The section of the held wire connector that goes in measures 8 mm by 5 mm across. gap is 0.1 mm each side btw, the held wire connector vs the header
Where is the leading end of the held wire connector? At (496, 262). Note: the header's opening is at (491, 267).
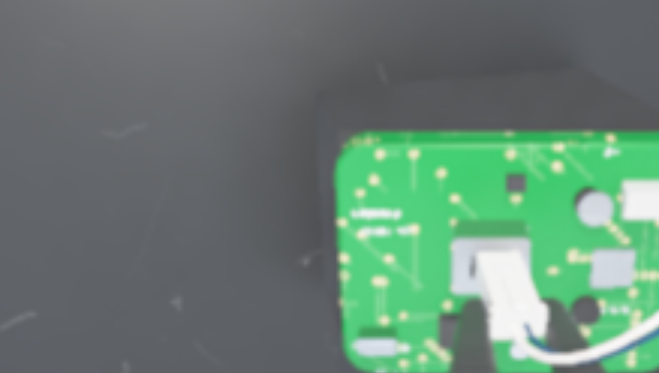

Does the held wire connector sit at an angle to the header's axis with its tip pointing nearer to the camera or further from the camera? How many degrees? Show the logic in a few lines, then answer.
If it were straight, the held wire connector would be seen about 27° from end-on
It's seen about 35° from end-on
Its rear end leans 35 - 27 = 8° further from the camera, so its tip points nearer to the camera
=> 8° nearer
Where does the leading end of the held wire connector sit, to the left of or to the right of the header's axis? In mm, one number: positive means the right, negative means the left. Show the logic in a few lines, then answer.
Tip at (496, 262), header at (491, 267)
Gap along the axis ≈ 0.9 mm
Pushed straight in, it lands at (496, 260)
Its miss has a component of 5.9 px to the right
Scale that way ≈ 5.16 px/mm
Offset = 5.9 / 5.16 = 1.1 mm
=> 1.1
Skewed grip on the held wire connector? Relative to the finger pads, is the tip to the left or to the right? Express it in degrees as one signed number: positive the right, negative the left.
-4
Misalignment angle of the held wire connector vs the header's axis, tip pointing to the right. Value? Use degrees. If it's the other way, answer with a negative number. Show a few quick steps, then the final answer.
Tip at (496, 262)
20 mm back along its center line: (518, 324)
If it were straight, that would be at (501, 314)
The difference has a component of 16.6 px to the right
At about 5.78 px/mm, that's 16.6 / 5.78 = 2.9 mm
Its rear end leans asin(2.9 / 20) = 8° that way, so its tip points to the left
=> -8
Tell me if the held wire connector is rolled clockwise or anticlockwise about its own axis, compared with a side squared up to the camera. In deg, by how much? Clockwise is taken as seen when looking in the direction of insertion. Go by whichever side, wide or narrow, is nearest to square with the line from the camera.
20° clockwise
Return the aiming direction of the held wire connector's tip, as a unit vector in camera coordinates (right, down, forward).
[-0.07, -0.42, 0.91]
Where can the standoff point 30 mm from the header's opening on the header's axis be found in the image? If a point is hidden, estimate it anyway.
(497, 349)
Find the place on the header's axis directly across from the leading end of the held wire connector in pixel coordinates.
(491, 269)
